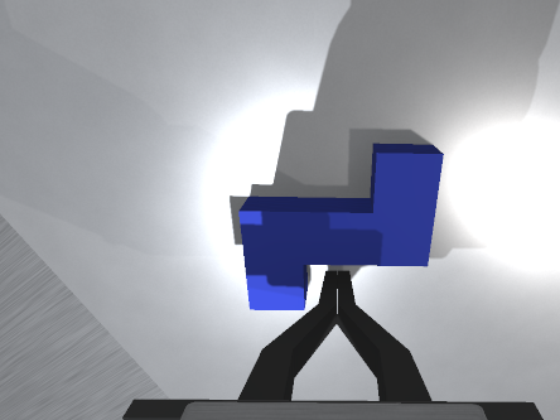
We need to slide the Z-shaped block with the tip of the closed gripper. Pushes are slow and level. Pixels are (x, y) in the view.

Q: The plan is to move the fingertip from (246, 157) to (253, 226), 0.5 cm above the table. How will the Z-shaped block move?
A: It slides, and turns counterclockwise by about 20° (seen from above).
